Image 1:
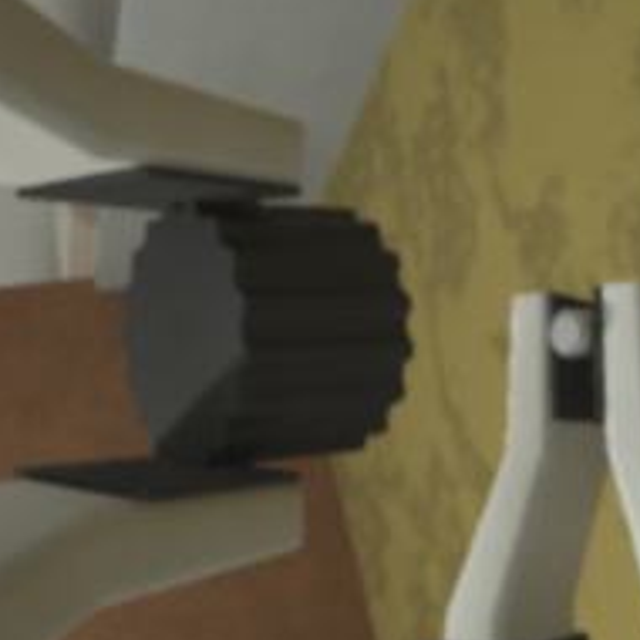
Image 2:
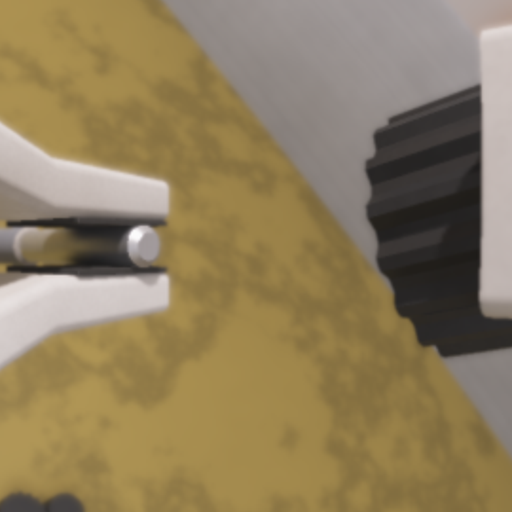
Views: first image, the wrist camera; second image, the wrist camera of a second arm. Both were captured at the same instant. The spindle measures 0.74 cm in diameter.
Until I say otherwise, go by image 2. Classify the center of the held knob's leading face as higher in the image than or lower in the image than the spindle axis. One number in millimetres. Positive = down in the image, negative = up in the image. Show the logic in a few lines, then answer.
Leading end at (432, 234), spindle at (148, 246)
Gap along the axis ≈ 53.2 mm
Pushed straight on, it lands at (149, 238)
Its miss has a component of 8.4 px up in the image
Scale that way ≈ 5.69 px/mm
Offset = 8.4 / 5.69 = 1.5 mm
So: -1.5

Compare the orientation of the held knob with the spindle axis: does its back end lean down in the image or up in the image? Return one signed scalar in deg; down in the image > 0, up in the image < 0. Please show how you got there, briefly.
Leading end at (432, 234)
10 mm back along its center line: (508, 214)
If it were straight, that would be at (511, 233)
The difference has a component of 19.0 px up in the image
At about 8.81 px/mm, that's 19.0 / 8.81 = 2.2 mm
Its back end leans asin(2.2 / 10) = 13° that way, so its leading end points down in the image
So: -13
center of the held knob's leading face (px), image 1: (335, 330)
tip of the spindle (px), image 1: (566, 332)
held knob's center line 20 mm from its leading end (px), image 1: (190, 335)
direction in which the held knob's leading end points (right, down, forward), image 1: [0.73, -0.03, 0.68]
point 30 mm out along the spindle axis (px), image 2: (282, 246)
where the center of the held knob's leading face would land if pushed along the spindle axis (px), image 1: (558, 332)

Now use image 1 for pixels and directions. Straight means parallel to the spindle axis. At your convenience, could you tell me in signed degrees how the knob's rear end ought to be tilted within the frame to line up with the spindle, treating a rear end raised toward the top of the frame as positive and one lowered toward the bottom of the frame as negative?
+2°

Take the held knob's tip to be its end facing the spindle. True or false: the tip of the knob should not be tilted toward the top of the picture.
True
